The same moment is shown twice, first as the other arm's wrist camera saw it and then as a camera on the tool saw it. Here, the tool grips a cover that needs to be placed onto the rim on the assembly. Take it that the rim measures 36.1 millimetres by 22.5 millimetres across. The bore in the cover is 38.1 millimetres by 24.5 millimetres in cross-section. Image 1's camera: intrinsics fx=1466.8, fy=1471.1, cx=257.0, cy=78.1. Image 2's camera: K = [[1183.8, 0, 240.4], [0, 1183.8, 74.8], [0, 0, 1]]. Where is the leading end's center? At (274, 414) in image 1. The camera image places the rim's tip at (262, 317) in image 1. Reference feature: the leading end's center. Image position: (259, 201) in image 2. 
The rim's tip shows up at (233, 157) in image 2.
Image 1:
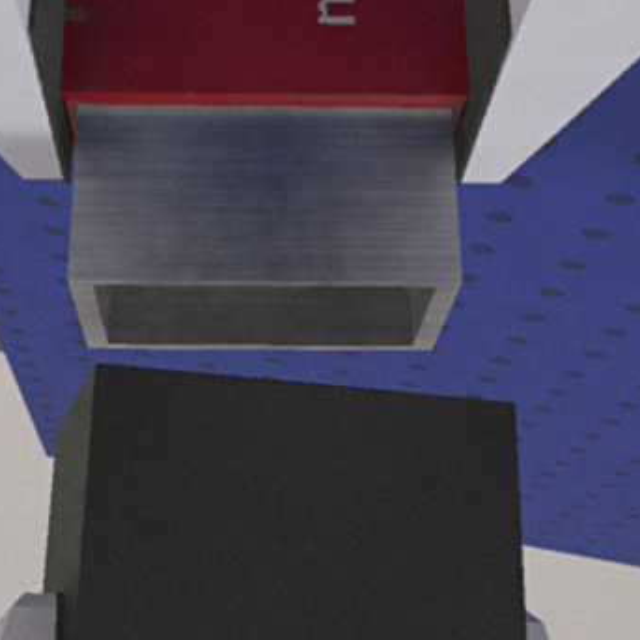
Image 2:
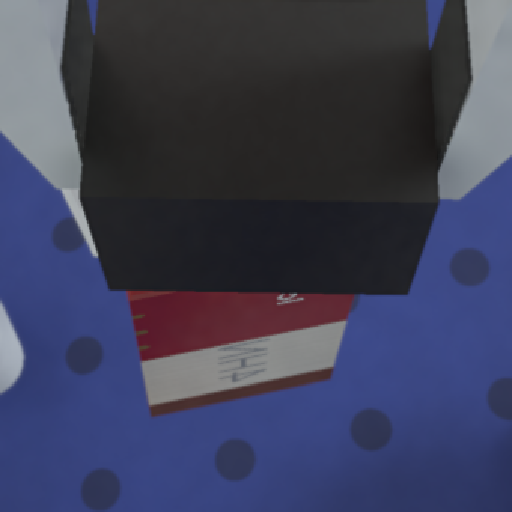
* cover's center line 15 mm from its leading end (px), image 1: (270, 566)
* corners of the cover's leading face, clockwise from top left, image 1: (95, 361), (515, 401), (418, 456), (56, 426)
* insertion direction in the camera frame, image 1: [0.00, -0.90, 0.44]
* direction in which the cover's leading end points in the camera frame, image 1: [0.03, -0.90, 0.44]
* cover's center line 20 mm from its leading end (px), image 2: (259, 140)
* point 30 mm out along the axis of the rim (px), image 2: (236, 58)
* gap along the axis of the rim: 7 mm
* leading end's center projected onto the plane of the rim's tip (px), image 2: (258, 219)
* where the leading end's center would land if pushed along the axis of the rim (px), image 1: (274, 348)
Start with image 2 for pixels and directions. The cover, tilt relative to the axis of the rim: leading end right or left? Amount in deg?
1° right
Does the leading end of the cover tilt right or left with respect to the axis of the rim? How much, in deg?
1° right
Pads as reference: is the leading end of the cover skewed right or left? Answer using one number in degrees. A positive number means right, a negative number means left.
1
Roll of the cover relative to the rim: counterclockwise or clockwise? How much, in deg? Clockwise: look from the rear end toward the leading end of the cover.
13° clockwise
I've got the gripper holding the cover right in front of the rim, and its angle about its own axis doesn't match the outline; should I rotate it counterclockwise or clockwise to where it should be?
Rotate it 13° counterclockwise.
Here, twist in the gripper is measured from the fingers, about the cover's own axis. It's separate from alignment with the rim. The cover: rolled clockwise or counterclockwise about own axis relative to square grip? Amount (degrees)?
0°
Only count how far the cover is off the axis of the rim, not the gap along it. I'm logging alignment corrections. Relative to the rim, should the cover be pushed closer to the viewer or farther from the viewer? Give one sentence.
It should be pushed farther from the viewer.
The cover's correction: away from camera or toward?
Away from the camera.
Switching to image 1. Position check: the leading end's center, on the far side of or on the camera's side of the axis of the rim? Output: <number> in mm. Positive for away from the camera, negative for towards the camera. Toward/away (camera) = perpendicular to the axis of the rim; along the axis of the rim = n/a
11
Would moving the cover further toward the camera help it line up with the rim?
Yes
